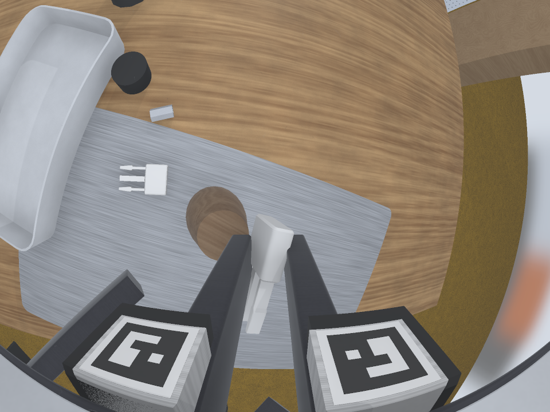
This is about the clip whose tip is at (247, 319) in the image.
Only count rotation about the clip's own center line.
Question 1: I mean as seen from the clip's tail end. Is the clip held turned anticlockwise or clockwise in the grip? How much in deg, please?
18.1° anticlockwise
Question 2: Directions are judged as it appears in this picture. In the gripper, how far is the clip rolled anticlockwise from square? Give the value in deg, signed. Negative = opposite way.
+18.1
